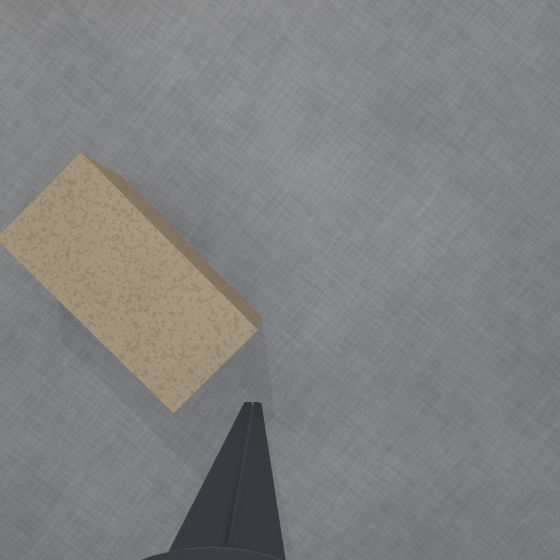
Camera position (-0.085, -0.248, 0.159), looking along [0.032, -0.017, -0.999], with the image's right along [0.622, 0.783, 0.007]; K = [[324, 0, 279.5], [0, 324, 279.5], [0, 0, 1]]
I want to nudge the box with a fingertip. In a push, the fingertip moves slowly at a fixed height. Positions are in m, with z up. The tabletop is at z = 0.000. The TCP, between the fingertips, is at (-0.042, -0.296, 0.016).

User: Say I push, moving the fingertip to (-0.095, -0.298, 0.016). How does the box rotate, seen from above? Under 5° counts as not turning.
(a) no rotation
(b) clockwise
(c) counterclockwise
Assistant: a

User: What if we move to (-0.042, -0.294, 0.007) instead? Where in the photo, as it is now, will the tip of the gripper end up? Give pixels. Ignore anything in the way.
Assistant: (258, 399)

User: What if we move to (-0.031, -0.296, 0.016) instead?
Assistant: (267, 429)

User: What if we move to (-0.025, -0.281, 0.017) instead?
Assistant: (302, 420)
